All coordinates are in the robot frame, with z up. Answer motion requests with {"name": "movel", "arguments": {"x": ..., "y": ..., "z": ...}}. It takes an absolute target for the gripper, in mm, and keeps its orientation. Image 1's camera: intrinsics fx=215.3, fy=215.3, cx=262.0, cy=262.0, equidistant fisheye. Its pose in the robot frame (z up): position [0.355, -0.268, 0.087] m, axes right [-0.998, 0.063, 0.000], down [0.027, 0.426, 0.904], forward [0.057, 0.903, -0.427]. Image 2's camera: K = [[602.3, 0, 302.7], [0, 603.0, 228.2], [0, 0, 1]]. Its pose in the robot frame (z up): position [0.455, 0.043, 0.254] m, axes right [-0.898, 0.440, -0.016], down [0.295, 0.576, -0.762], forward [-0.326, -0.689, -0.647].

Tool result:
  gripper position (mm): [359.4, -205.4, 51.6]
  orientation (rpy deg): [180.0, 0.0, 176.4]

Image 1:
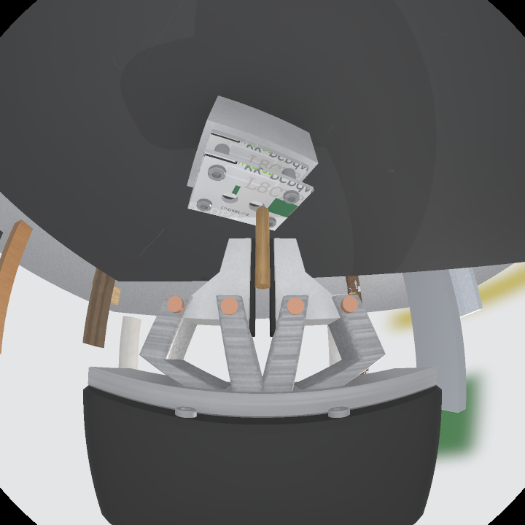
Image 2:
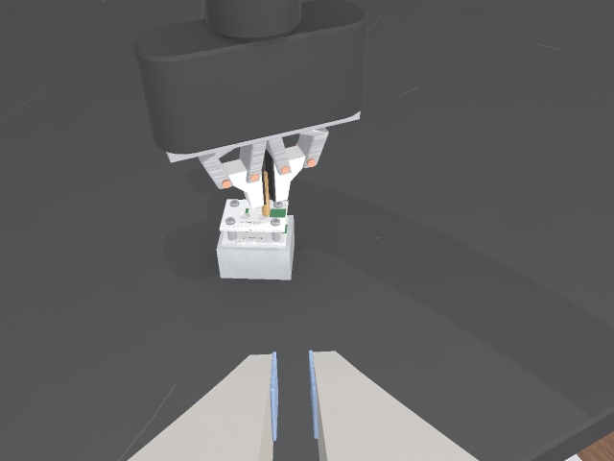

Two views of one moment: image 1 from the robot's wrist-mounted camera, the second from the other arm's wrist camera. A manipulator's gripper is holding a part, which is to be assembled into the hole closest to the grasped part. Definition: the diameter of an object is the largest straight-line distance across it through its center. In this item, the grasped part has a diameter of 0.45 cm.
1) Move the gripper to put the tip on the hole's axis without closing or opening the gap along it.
{"name": "movel", "arguments": {"x": 361.6, "y": -206.2, "z": 51.6}}
